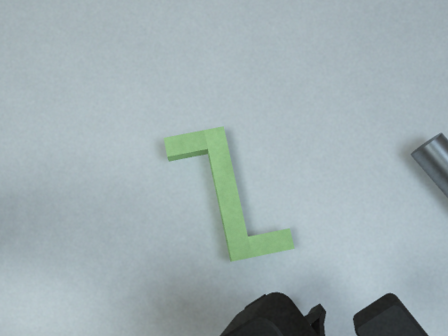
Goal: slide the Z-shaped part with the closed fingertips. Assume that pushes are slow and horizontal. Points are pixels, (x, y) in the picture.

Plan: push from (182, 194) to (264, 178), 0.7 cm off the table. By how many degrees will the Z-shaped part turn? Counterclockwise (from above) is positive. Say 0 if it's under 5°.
-32
